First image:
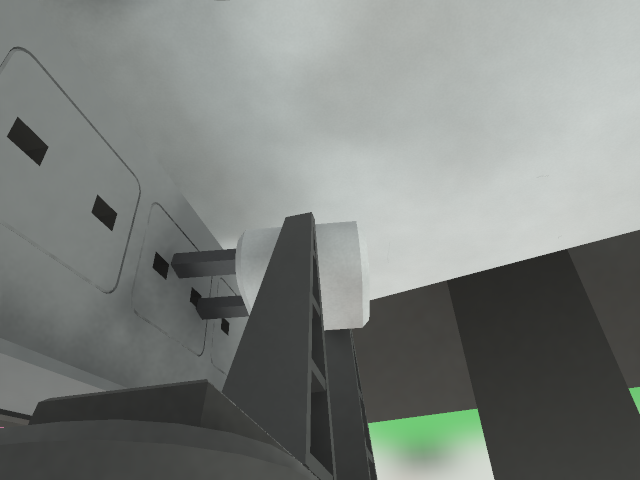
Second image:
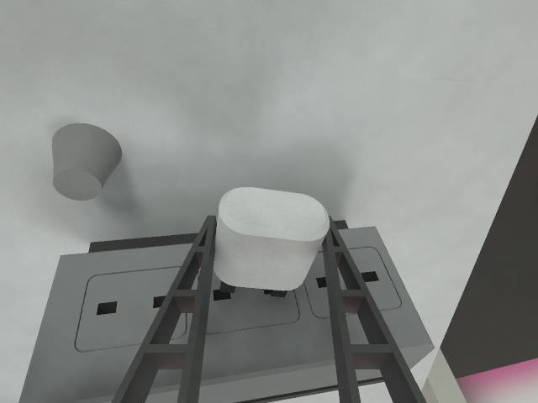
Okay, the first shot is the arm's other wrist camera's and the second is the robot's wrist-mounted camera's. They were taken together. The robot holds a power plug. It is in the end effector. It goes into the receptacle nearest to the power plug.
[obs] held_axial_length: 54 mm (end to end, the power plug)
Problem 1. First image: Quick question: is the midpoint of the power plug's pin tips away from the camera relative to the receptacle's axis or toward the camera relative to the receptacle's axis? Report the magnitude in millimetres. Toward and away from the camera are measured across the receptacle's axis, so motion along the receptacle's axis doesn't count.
away, 1 mm

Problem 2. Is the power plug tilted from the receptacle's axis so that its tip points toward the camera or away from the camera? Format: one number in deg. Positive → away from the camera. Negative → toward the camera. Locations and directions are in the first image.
-5

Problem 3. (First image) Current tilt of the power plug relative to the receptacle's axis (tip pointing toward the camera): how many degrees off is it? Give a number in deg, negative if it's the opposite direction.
5

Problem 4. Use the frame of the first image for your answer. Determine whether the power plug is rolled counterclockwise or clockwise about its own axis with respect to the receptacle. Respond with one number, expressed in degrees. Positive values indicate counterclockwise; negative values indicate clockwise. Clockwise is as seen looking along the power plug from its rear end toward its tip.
-10

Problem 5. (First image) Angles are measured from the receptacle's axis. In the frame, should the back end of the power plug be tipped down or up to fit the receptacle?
up

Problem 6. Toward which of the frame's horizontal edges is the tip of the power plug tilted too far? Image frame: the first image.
Toward the top edge
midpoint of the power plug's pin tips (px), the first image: (187, 289)
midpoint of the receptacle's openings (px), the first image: (179, 283)
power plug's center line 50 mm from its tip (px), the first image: (353, 276)
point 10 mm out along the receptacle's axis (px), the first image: (211, 279)
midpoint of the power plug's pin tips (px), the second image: (252, 291)
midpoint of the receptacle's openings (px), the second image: (247, 291)
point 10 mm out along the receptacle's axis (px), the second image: (247, 279)
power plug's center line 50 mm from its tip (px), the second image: (274, 215)
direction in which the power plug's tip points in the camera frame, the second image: [-0.18, 0.69, 0.71]
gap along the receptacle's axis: 2 mm
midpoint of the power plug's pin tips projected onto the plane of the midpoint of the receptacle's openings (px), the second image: (252, 292)
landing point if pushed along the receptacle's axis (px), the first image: (182, 289)

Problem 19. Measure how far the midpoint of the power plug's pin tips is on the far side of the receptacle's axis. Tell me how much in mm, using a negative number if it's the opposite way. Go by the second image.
-1
